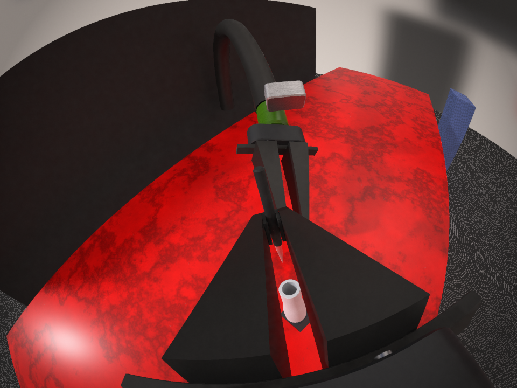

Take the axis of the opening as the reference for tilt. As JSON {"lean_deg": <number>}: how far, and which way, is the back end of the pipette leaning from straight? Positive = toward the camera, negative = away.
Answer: {"lean_deg": -4.1}

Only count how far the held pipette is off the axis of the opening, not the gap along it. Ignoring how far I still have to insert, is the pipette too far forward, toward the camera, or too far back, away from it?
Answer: It's too far back.

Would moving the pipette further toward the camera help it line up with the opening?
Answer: Yes
